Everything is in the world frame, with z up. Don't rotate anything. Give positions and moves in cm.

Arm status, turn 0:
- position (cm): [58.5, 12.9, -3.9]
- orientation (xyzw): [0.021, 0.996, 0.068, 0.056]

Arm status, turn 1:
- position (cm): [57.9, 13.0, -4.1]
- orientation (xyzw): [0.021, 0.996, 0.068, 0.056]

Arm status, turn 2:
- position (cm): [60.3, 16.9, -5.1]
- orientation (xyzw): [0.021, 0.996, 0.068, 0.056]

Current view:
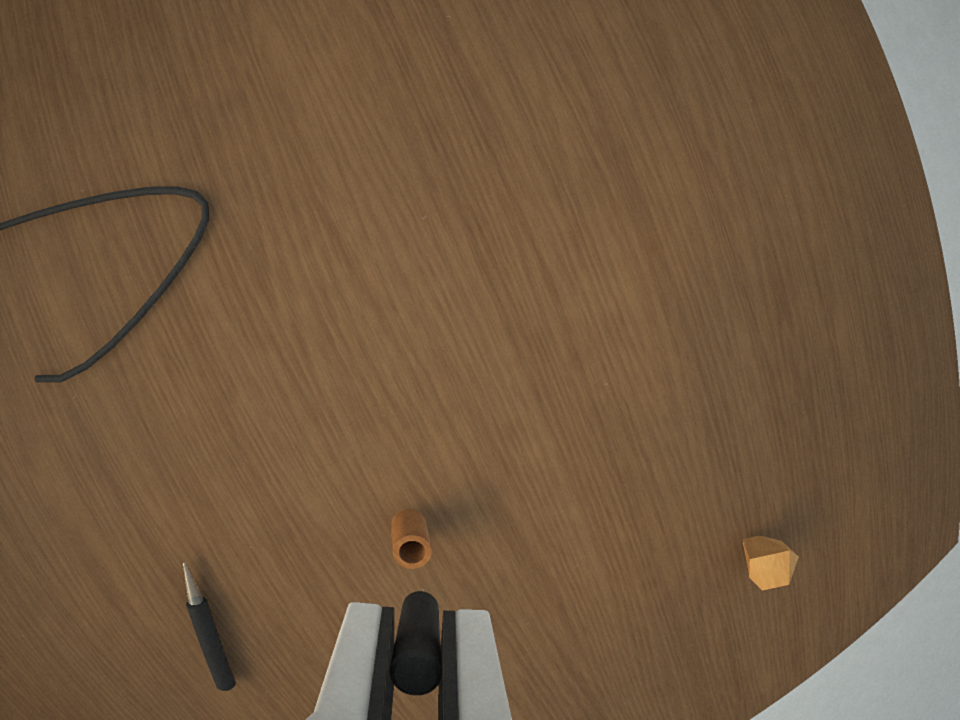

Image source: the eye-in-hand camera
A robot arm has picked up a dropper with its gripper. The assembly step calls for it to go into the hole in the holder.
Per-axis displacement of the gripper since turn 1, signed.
[2.4, 3.9, -1.0]

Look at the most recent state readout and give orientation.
[0.021, 0.996, 0.068, 0.056]

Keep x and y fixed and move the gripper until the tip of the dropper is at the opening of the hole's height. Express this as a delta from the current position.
[0.0, 0.0, -2.8]
